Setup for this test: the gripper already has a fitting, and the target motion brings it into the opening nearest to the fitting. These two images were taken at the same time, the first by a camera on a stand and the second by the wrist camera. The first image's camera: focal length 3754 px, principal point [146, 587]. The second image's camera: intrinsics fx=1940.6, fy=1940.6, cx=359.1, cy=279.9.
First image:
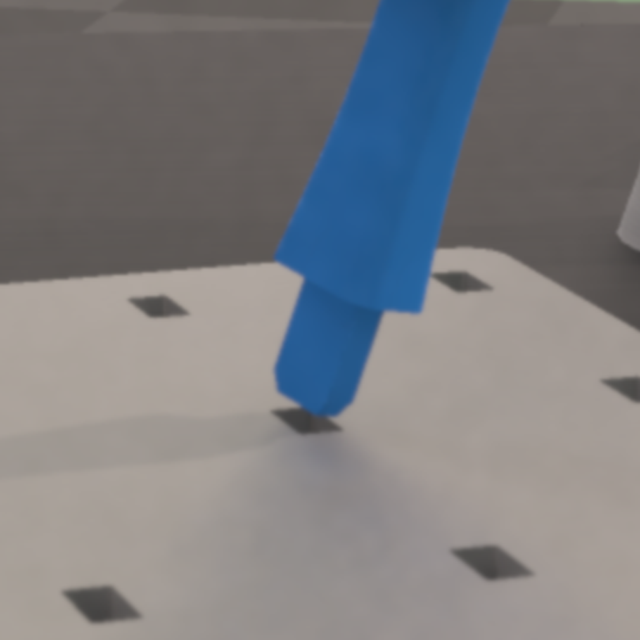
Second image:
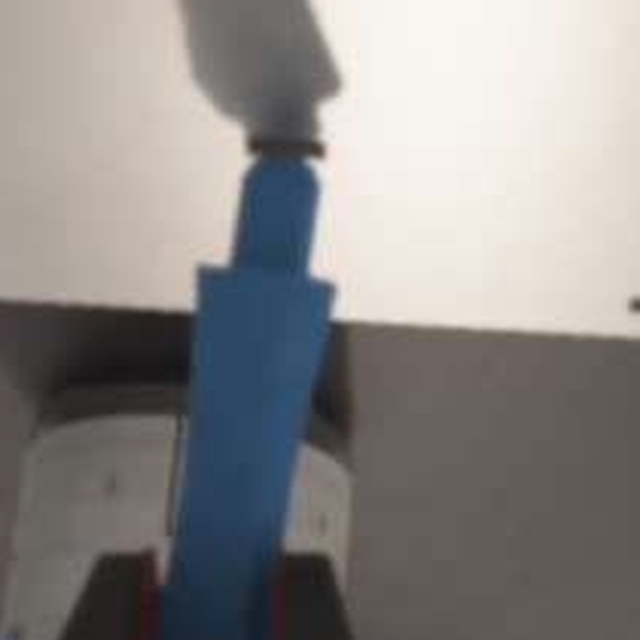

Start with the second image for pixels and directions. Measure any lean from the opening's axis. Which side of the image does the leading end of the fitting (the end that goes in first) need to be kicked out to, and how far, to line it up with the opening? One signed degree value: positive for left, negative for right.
3.0°

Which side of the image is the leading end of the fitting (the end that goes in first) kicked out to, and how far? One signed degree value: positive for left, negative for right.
-3.0°

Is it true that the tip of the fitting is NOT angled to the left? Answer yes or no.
yes

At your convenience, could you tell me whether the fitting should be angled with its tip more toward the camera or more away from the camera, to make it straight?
Away

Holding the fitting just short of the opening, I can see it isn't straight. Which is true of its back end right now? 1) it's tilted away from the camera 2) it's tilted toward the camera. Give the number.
1

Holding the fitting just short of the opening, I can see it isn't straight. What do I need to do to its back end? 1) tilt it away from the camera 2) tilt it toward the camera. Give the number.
2
